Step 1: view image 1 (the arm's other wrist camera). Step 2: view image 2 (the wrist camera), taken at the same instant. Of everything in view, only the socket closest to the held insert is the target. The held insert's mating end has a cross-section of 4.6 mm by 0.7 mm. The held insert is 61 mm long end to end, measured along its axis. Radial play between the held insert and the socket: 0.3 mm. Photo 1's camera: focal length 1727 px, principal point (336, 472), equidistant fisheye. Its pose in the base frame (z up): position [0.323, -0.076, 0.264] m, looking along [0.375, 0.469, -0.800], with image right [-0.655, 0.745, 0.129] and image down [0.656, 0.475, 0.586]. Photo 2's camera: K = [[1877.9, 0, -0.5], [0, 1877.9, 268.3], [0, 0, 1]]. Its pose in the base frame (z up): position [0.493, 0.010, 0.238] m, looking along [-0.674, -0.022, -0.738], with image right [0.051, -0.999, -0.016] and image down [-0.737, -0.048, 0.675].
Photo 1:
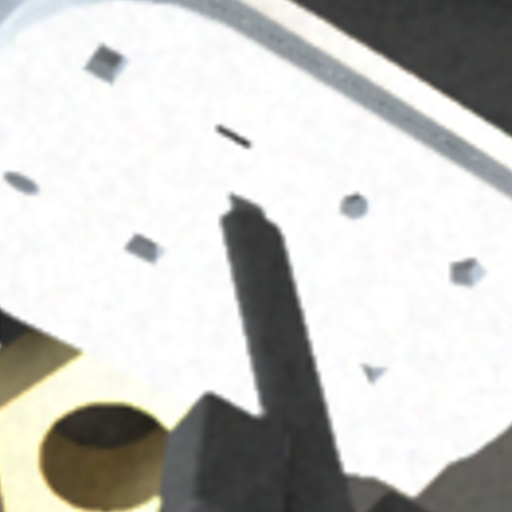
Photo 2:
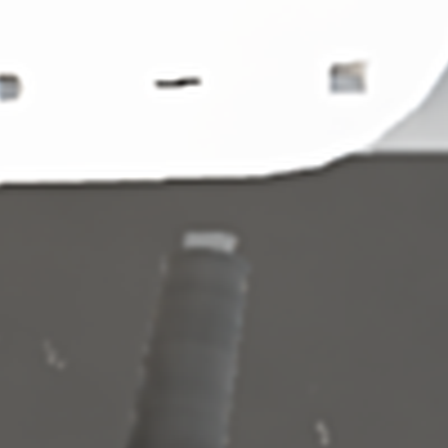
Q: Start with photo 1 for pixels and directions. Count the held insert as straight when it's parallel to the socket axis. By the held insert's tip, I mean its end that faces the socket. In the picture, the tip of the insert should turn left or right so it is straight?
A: right
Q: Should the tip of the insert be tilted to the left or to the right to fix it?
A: The tip should be tilted to the right.
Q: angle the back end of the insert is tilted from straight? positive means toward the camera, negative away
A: -5°
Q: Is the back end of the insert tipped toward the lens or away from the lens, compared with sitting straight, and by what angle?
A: Away from the lens, 5°
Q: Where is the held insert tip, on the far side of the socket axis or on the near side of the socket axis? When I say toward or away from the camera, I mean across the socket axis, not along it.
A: near side
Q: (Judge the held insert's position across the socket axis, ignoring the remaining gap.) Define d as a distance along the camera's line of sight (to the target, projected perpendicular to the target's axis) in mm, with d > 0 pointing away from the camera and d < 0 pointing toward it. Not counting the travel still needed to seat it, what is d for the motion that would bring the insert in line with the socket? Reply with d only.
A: 5.0
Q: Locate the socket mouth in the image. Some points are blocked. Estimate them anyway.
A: (234, 137)
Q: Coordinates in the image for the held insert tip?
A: (245, 200)
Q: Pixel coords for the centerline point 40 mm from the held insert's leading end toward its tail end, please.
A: (312, 482)
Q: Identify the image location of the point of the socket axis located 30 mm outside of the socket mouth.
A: (235, 290)
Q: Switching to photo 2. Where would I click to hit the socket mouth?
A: (177, 83)
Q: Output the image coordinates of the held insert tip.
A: (210, 236)
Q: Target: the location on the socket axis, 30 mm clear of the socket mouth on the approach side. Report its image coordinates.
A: (196, 248)
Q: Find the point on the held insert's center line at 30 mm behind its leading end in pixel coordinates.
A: (176, 442)
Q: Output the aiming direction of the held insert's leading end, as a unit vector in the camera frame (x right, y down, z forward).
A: [0.18, -0.57, 0.80]
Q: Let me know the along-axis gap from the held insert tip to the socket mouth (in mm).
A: 21.0 mm
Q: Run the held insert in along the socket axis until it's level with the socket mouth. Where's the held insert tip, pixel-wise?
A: (196, 123)
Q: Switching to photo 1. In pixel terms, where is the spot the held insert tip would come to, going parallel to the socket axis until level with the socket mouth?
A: (243, 99)
